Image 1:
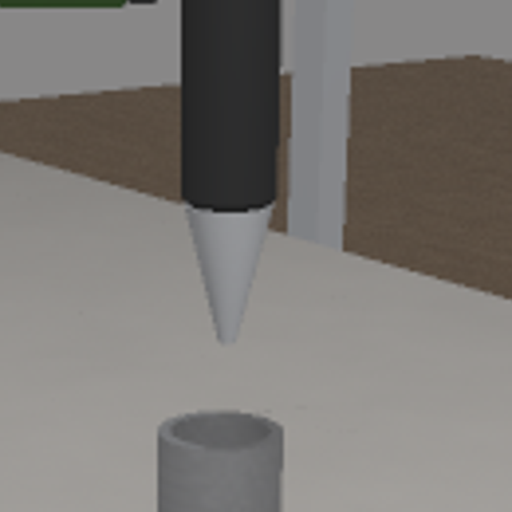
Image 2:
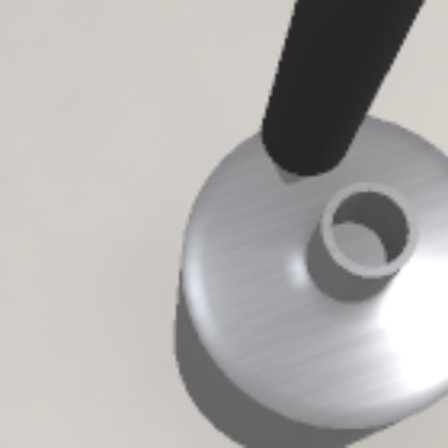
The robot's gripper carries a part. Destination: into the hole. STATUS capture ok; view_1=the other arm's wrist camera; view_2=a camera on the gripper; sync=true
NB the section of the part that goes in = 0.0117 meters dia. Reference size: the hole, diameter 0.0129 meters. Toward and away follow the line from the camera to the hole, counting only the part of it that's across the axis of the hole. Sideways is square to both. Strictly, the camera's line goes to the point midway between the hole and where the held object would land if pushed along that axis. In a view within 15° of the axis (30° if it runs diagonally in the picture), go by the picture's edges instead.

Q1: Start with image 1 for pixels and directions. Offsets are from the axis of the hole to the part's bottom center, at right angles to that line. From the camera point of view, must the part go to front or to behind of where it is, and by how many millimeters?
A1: To front, 15.4 mm

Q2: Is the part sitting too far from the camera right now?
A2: Yes
